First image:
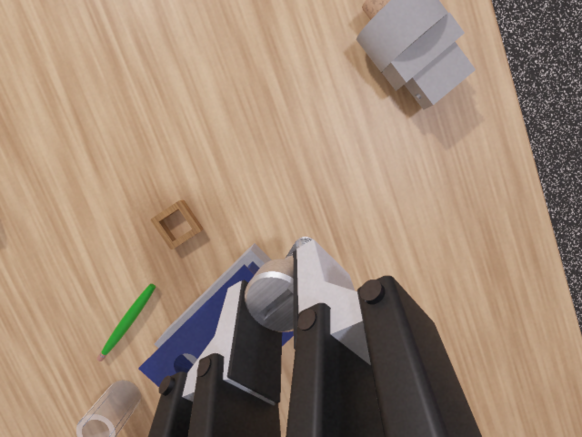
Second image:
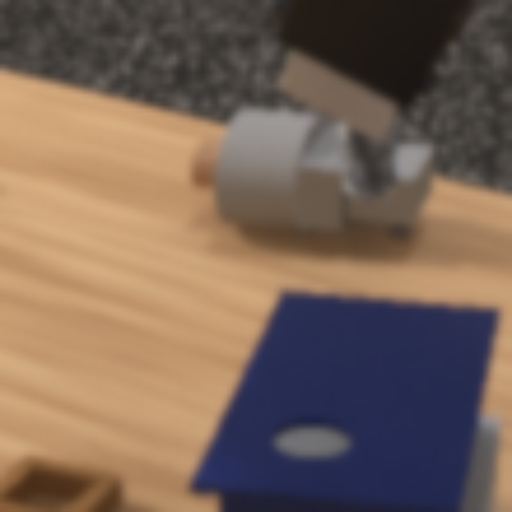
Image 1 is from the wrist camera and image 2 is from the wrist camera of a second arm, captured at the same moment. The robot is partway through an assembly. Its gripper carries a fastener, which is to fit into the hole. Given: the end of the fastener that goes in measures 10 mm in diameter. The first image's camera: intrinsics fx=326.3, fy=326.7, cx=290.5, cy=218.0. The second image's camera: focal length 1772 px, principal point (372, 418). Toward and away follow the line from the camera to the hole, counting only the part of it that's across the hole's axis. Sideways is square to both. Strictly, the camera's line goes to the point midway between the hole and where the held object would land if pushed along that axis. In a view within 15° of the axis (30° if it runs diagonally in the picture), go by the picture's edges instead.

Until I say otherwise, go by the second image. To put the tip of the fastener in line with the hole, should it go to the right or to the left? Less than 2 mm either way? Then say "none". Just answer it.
Left
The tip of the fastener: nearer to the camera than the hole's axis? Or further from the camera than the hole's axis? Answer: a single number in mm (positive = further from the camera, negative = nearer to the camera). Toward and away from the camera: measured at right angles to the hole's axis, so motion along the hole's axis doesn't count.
75
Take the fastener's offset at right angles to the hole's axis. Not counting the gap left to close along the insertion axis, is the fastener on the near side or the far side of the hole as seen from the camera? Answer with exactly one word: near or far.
far
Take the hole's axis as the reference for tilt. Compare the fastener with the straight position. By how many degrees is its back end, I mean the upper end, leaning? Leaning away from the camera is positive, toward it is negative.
-18°
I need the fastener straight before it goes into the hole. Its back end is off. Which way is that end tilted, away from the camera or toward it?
Toward the camera.
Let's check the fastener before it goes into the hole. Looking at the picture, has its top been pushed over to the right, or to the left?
Left
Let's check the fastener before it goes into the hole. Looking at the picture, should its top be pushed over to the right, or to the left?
Right
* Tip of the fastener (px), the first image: (306, 248)
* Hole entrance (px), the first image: (186, 365)
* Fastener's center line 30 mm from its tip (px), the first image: (284, 288)
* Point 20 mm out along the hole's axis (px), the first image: (169, 396)
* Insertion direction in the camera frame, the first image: [0.01, -0.13, 0.99]
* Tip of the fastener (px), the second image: (371, 183)
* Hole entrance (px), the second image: (312, 437)
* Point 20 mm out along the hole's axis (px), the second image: (314, 309)
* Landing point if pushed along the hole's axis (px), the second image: (370, 239)
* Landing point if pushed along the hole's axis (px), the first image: (305, 242)
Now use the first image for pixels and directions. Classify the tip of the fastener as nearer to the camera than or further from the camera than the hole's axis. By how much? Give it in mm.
Nearer, 70 mm
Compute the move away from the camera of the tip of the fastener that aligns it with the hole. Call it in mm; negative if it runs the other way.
70
